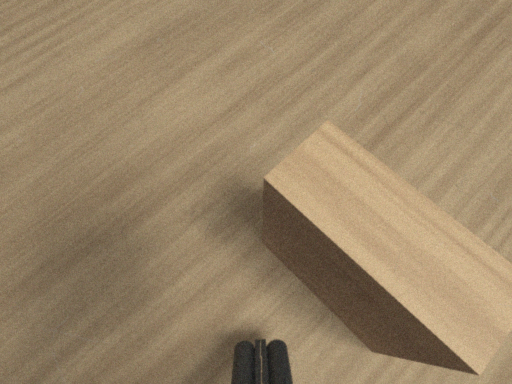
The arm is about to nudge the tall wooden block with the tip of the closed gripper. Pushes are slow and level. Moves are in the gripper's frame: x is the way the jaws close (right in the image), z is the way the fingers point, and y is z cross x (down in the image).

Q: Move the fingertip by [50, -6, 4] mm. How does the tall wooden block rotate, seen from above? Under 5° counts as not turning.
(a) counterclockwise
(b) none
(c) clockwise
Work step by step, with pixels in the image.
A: The push goes from [260, 351] to [400, 324].
In the image, it goes mostly right.
The center of mass is at [354, 257]. Projected to the push's height, it's at [342, 265].
The push's line passes below the center of mass.
Pushing right, below the center of mass, turns it counterclockwise.
Answer: a
